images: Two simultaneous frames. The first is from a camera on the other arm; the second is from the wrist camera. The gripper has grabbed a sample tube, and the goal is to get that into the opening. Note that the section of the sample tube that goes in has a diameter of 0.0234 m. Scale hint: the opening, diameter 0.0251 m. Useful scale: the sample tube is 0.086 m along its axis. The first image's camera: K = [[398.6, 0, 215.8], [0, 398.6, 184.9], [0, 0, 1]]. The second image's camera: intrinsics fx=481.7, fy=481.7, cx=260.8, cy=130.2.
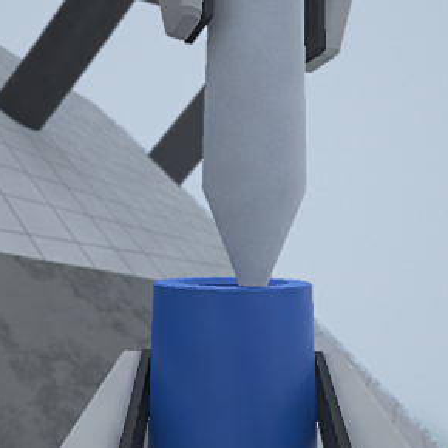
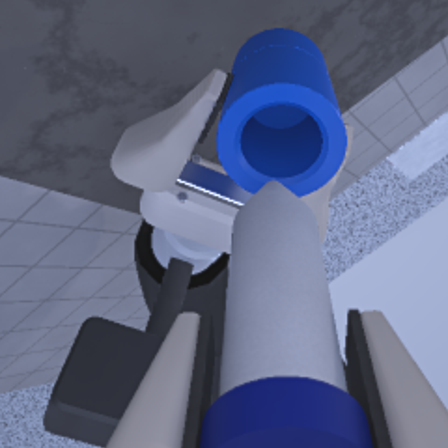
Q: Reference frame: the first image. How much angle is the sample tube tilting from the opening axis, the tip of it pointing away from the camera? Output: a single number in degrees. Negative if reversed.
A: -1
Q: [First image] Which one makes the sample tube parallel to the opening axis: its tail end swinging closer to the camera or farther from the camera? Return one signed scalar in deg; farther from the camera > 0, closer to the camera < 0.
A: -1
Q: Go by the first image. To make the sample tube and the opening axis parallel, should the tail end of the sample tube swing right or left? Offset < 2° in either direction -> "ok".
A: ok
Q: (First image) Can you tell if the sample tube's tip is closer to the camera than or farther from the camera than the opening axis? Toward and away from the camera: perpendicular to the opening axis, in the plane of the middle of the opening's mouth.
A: closer
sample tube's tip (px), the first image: (252, 285)
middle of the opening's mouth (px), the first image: (232, 281)
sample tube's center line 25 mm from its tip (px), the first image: (253, 172)
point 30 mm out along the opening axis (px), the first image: (232, 165)
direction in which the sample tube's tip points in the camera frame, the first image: [-0.03, 0.98, -0.18]
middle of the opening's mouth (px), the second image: (281, 145)
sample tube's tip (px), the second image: (273, 188)
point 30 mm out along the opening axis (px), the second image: (283, 201)
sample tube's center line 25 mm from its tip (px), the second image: (275, 238)
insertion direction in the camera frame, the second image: [0.02, -0.43, 0.90]
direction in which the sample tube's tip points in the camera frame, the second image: [0.00, -0.42, 0.91]
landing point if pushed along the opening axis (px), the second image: (273, 188)
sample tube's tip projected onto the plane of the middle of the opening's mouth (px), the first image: (252, 286)
